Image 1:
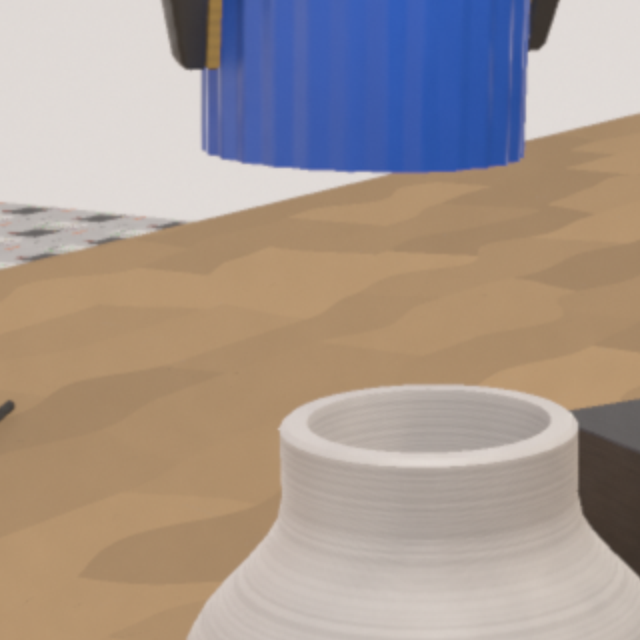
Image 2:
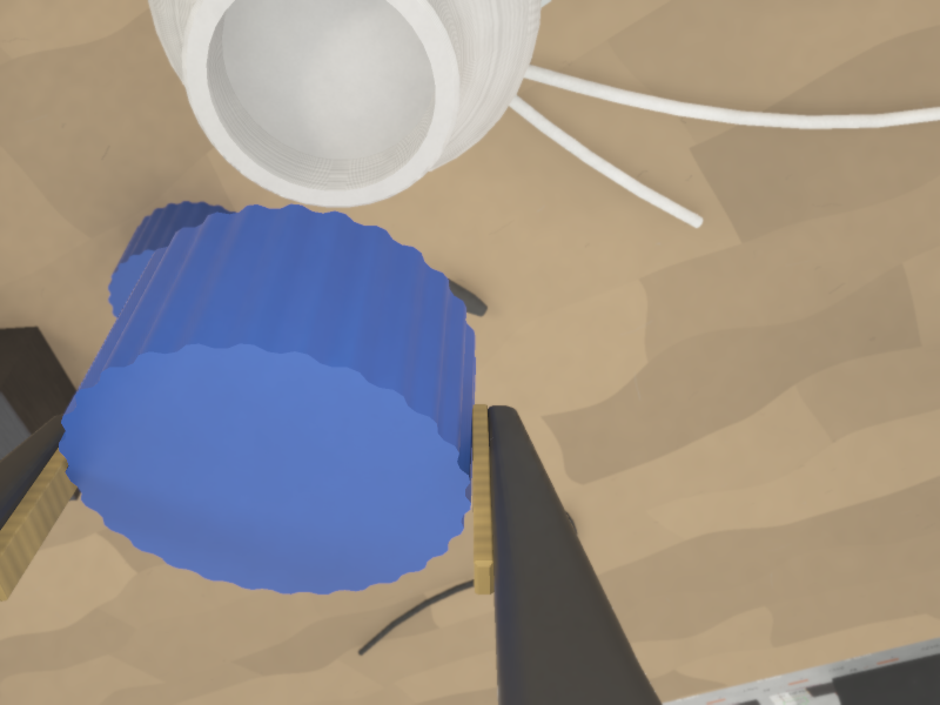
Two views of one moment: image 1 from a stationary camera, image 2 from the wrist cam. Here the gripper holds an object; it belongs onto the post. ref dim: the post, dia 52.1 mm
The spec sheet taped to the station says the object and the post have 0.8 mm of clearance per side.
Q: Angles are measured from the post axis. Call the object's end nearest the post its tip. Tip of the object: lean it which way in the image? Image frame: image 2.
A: Left
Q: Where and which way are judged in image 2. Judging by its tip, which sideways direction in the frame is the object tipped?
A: Right
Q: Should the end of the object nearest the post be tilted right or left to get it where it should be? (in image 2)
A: left
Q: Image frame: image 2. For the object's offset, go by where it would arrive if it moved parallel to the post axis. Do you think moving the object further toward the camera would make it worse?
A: No
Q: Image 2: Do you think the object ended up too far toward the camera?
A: No
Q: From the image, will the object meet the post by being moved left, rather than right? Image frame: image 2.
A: Yes
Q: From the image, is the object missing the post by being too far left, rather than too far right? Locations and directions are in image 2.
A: No
